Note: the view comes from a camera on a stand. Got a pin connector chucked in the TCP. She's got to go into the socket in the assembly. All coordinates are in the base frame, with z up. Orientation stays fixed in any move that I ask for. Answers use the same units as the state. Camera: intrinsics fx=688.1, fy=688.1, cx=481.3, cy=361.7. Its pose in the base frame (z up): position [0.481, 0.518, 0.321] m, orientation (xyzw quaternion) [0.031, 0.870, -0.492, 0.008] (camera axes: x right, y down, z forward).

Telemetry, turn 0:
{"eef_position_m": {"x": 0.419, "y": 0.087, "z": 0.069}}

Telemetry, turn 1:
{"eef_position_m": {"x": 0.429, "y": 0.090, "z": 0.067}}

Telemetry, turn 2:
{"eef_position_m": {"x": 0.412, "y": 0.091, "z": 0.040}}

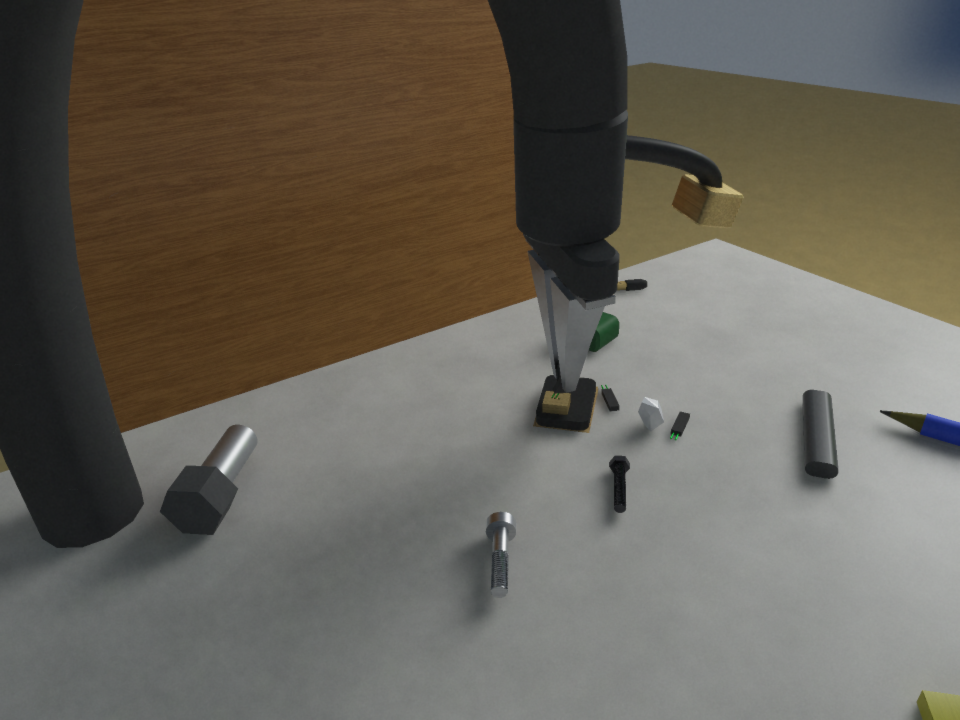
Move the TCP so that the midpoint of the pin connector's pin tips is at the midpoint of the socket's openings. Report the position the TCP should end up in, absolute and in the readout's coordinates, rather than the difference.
{"x": 0.409, "y": 0.086, "z": 0.036}

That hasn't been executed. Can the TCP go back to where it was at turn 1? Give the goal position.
{"x": 0.429, "y": 0.090, "z": 0.067}
